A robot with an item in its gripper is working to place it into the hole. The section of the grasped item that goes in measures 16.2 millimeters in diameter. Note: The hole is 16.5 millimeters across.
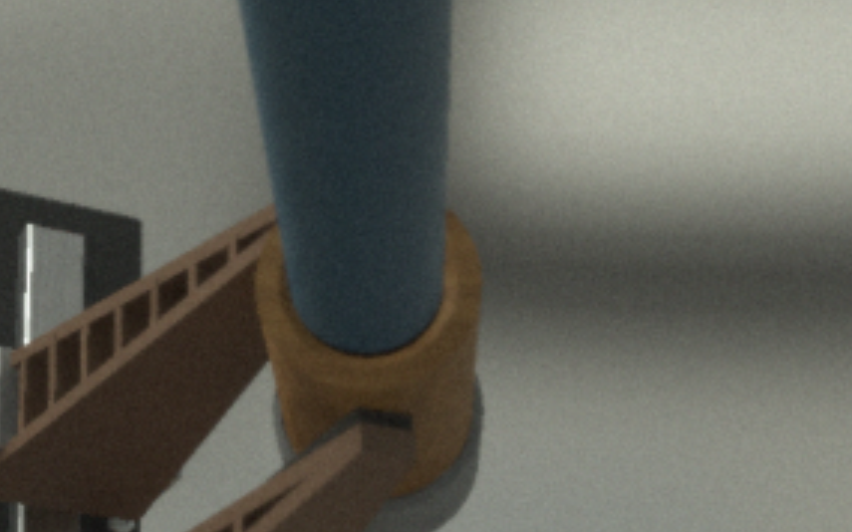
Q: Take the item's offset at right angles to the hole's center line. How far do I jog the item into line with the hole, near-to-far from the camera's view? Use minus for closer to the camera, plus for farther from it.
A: +2 mm
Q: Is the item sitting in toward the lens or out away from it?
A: in
